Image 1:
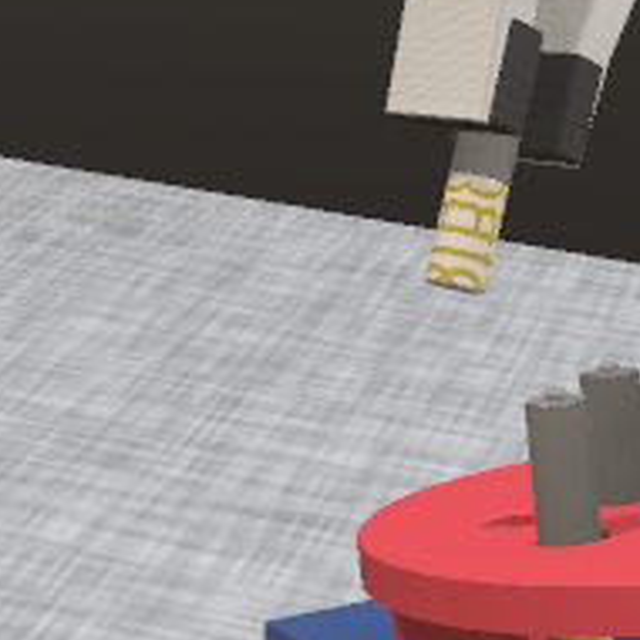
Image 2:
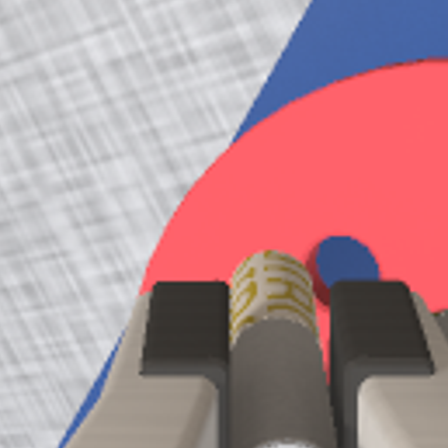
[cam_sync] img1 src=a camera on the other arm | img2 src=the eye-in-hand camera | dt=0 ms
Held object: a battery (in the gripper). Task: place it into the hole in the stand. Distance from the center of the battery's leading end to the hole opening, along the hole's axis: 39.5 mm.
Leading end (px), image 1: [454, 288]
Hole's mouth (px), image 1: [515, 518]
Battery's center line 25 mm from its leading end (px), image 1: [487, 146]
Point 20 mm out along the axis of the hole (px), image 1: [504, 402]
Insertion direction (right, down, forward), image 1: [0.09, 0.99, 0.10]
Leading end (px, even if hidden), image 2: [271, 287]
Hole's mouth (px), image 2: [340, 274]
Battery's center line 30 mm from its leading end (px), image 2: [280, 411]
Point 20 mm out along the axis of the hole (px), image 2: [306, 310]
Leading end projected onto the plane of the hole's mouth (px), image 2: [345, 220]
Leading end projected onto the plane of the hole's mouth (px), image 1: [476, 515]

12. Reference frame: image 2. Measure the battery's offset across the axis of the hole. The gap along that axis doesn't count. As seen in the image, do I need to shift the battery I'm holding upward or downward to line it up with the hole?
downward

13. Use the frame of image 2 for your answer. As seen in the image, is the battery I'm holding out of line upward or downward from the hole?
upward

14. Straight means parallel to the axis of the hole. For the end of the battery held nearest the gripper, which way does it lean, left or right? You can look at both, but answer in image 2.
right

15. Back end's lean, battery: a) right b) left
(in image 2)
a

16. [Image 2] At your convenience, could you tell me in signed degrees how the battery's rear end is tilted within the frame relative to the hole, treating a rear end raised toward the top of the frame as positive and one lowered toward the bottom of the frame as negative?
-9°

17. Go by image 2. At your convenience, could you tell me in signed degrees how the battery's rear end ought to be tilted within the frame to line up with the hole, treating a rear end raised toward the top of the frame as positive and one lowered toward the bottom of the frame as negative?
+9°
